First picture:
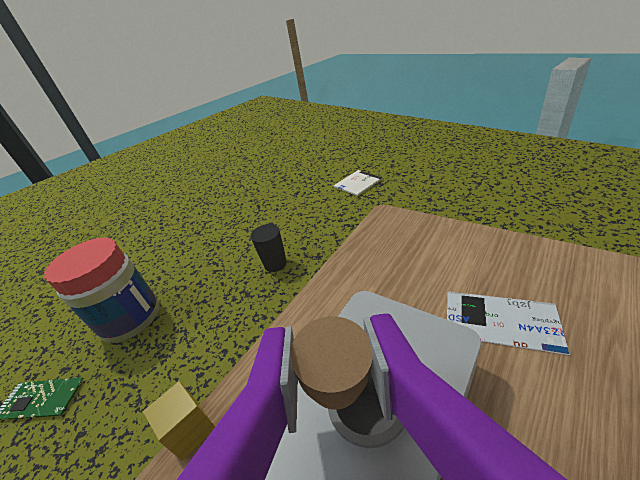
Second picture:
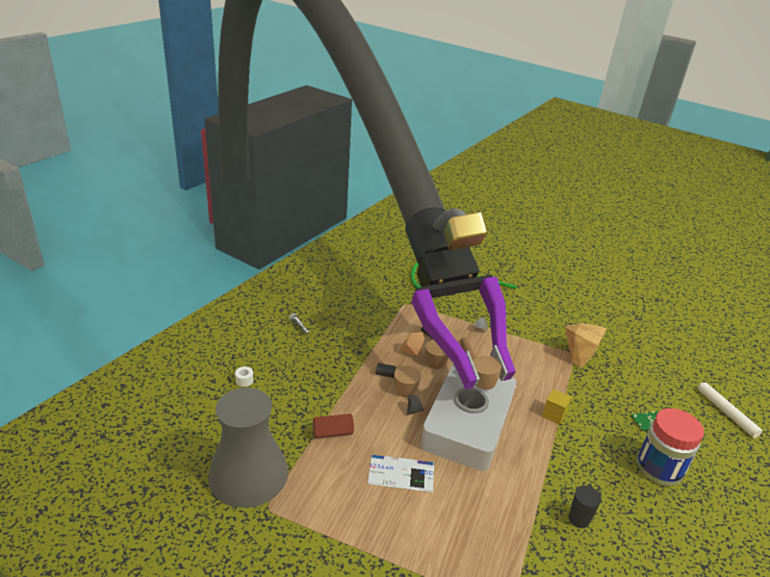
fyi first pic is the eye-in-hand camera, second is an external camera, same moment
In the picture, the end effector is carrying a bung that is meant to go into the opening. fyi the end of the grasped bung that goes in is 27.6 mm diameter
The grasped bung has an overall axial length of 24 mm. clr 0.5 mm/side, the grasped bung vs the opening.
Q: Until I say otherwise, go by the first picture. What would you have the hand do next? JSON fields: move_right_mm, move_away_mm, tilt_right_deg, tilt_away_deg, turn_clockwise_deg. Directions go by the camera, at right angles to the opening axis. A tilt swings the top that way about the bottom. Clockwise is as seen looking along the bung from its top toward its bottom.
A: {"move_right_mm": 11.7, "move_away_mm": -0.3, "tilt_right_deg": -4, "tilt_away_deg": 3, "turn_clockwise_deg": 0}
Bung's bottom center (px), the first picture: (334, 382)
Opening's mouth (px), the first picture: (367, 399)
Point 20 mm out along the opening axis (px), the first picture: (363, 376)
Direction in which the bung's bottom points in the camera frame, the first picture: [0.09, 0.75, 0.66]
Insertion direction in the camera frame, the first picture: [0.16, 0.77, 0.61]
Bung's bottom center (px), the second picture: (485, 383)
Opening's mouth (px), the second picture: (471, 399)
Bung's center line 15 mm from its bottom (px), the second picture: (486, 371)
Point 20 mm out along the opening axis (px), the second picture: (474, 384)
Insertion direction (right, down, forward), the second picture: [-0.07, 0.82, 0.57]
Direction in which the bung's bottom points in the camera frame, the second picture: [0.01, 0.84, 0.54]
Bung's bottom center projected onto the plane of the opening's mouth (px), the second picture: (482, 397)
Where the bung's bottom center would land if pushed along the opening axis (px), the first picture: (340, 404)
